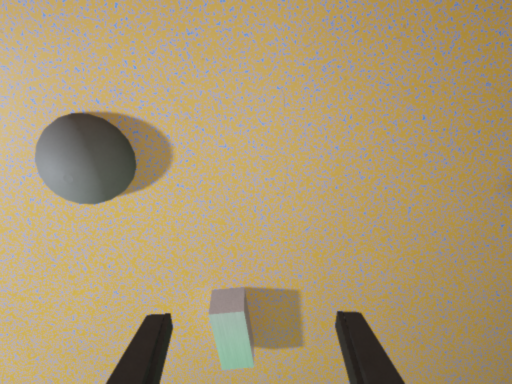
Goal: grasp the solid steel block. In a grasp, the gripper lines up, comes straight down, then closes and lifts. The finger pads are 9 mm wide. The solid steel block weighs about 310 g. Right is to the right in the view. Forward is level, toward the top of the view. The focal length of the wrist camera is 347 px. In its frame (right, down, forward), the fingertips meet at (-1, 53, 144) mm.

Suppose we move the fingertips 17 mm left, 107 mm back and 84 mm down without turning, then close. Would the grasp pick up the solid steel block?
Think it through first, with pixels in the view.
Open fingertips: (188, 330) and (276, 329)
Their height above the table: 16 mm
Way in: clear.
The fingers overlap it by 8 mm from their tips.
Width at the pads: 26 mm
Once gripped, the pads press on it about 5° from head-on.
Weight: about 310 g
Center of mass: (233, 329), 4 mm horizontally from the middle of where it's gripped
The pads can hold that.
Answer: Yes
